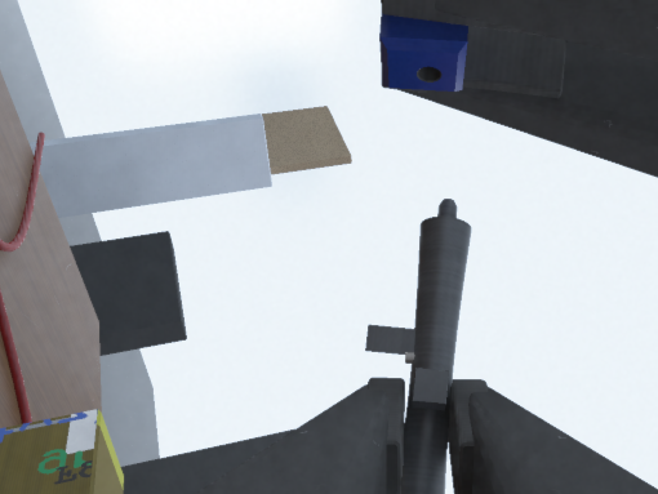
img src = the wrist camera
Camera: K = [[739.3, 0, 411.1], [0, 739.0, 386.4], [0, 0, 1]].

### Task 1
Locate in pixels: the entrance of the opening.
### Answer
(429, 74)
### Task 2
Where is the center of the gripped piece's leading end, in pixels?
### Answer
(448, 201)
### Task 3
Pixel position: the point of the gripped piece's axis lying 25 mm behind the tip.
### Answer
(438, 307)
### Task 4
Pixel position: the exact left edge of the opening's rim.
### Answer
(417, 74)
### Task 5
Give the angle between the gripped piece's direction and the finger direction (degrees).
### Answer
63
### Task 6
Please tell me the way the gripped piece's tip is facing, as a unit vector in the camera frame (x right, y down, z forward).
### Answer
[0.10, -0.97, 0.21]
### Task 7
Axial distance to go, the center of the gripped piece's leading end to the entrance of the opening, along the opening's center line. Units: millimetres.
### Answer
22.3 mm
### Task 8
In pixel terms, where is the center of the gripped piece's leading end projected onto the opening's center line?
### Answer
(423, 170)
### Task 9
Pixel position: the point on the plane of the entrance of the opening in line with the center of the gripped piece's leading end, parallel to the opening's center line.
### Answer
(453, 111)
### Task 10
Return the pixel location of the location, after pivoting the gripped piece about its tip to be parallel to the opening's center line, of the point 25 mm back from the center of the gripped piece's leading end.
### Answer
(442, 308)
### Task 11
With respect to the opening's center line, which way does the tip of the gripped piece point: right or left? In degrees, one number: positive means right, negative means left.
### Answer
2
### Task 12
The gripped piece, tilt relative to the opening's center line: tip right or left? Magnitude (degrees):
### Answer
2 deg right
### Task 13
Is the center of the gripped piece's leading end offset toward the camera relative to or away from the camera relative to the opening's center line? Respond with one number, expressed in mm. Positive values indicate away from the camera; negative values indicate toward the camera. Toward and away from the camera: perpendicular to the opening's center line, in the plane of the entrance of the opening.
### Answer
13.1
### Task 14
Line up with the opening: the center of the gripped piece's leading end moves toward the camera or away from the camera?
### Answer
Toward
